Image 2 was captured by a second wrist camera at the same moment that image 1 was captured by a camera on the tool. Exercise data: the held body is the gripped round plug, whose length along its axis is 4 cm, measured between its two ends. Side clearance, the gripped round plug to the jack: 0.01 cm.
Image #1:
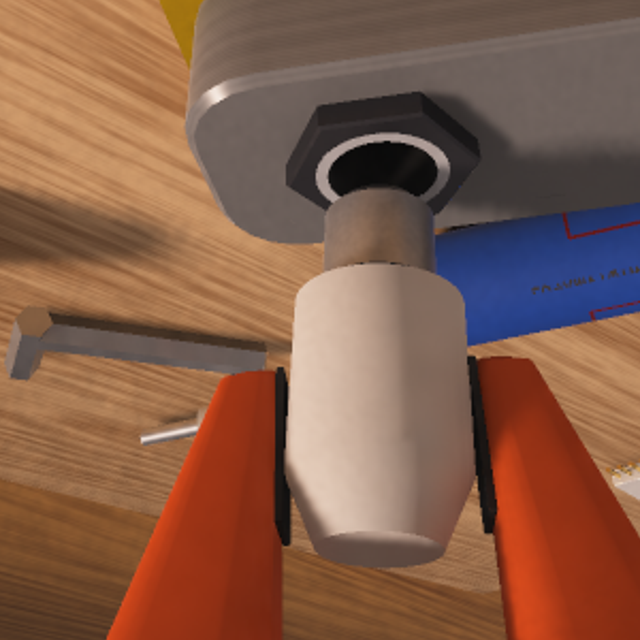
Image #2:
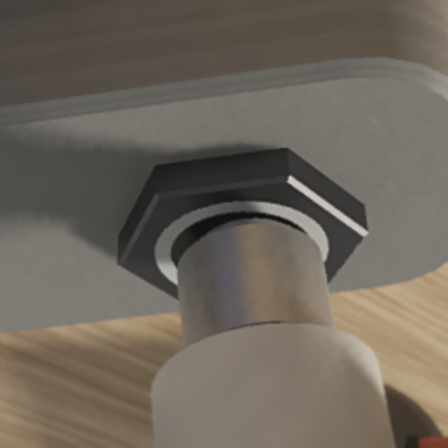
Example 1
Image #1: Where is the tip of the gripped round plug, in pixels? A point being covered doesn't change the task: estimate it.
(379, 206)
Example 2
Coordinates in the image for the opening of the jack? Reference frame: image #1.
(382, 175)
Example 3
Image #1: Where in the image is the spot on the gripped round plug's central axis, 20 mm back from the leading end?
(379, 355)
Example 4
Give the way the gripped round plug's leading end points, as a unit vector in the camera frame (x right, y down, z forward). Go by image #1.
[0.03, -0.75, 0.66]
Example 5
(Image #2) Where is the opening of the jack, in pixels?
(241, 252)
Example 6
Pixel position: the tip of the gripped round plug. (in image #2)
(247, 248)
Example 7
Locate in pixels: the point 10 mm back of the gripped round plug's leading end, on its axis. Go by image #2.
(259, 342)
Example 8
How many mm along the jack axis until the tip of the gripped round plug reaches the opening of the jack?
2.1 mm
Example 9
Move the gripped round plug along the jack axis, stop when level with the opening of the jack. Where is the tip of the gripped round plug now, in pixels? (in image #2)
(246, 230)
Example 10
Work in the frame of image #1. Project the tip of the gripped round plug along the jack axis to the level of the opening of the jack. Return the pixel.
(378, 192)
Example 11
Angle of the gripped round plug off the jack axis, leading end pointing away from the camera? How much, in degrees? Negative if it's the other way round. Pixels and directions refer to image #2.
1
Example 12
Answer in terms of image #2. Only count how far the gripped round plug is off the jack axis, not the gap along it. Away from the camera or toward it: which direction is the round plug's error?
Toward the camera.
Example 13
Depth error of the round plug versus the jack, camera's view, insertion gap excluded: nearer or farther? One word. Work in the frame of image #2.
nearer
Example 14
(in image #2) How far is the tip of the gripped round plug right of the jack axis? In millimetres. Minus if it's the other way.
0.5
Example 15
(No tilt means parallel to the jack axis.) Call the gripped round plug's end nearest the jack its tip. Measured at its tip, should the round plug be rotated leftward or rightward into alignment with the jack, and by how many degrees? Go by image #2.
Rightward, 4°
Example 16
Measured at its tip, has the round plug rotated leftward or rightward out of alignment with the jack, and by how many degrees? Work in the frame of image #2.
Leftward, 4°
